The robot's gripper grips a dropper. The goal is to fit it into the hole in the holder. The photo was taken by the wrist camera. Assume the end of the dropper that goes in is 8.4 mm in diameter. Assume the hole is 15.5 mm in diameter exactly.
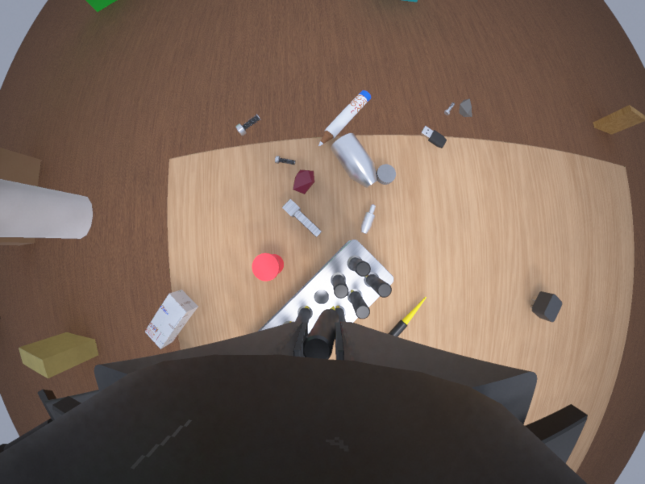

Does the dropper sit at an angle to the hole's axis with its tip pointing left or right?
right

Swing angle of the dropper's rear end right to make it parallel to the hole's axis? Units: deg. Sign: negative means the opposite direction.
4.4
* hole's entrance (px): (321, 296)
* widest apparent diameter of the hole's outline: 16 px
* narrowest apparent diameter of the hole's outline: 15 px
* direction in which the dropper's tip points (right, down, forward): [0.10, 0.08, 0.99]

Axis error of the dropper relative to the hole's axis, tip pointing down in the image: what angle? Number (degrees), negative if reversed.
3.9

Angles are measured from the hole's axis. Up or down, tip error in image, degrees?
Down 3.9°
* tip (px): (333, 306)
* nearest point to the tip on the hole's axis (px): (319, 312)
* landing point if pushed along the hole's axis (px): (332, 292)

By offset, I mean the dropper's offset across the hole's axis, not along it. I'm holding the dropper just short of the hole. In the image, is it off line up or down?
up

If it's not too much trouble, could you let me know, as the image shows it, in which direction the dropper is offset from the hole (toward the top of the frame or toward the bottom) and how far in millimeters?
Toward the top of the frame, 5 mm

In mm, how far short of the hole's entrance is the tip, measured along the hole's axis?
Can't tell exactly from nearly end-on: roughly 48 to 74 mm. A side view would help.
